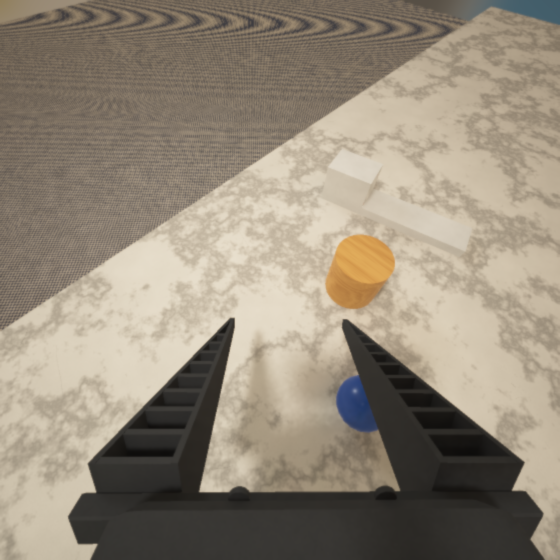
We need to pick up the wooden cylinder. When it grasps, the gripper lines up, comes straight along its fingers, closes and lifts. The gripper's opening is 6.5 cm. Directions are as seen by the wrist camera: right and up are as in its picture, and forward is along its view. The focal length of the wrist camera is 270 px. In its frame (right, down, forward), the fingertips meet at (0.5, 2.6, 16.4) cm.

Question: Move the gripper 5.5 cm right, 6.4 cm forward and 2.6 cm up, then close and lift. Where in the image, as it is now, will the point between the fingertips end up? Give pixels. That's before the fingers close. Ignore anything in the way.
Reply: (351, 280)

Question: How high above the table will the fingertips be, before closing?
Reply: 2.5 cm

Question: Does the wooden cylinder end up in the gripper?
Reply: Yes

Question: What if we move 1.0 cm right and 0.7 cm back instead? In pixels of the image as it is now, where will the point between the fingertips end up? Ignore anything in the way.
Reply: (307, 324)

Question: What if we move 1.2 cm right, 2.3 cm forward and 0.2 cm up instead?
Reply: (305, 315)

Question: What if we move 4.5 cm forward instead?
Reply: (286, 313)

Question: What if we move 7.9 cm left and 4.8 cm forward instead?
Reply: (185, 313)

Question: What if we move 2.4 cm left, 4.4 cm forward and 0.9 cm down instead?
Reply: (256, 325)

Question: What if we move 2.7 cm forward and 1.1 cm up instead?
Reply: (287, 300)

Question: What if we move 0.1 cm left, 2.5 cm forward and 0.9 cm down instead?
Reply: (286, 330)
